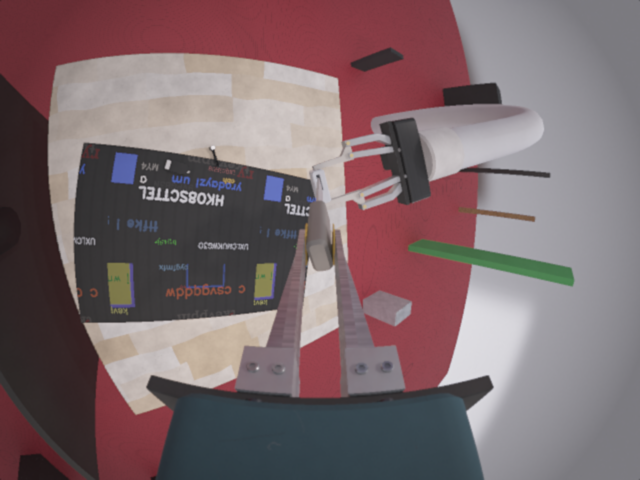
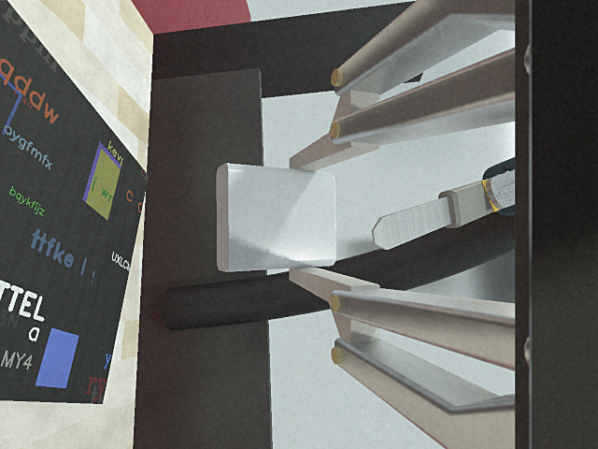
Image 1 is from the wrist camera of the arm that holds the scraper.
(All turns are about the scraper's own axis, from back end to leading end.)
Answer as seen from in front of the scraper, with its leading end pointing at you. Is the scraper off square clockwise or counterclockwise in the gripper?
clockwise
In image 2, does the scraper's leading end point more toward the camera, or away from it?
toward
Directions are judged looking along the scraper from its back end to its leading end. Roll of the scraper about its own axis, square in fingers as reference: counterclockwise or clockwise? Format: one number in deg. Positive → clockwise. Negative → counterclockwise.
-14
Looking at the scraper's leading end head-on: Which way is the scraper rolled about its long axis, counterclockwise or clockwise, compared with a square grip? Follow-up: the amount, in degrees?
14° clockwise
